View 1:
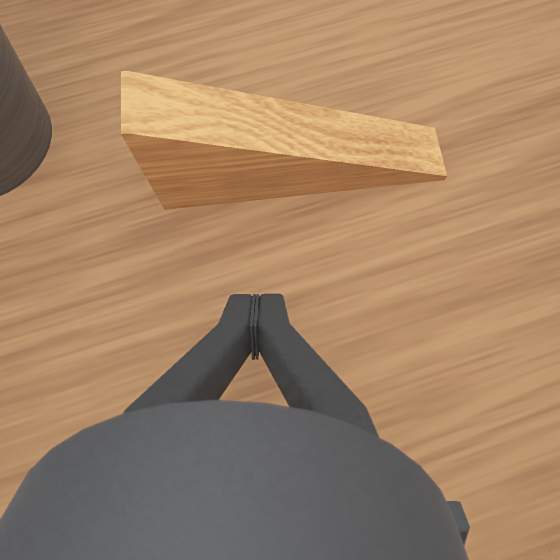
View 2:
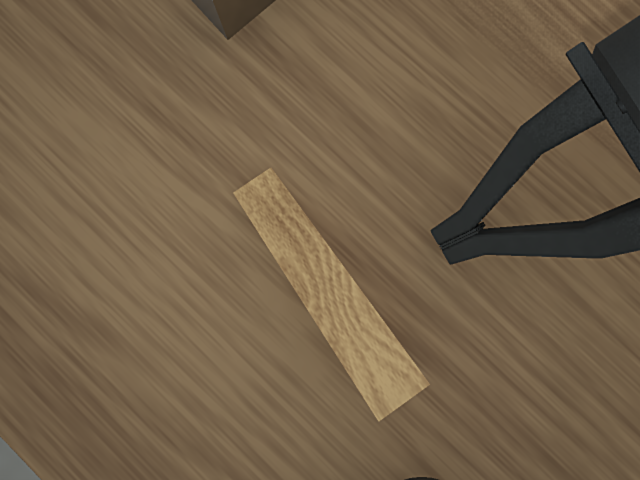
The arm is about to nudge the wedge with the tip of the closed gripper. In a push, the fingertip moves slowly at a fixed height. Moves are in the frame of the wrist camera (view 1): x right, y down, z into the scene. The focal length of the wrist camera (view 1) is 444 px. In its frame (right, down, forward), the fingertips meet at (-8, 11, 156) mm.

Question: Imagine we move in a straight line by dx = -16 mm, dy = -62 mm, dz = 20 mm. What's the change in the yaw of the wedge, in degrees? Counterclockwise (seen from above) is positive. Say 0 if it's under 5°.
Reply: -20

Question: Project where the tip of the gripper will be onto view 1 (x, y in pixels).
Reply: (219, 150)

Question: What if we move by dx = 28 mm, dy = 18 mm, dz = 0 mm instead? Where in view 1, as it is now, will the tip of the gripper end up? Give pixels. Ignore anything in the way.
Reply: (336, 360)

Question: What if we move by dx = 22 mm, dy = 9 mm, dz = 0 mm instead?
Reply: (319, 334)
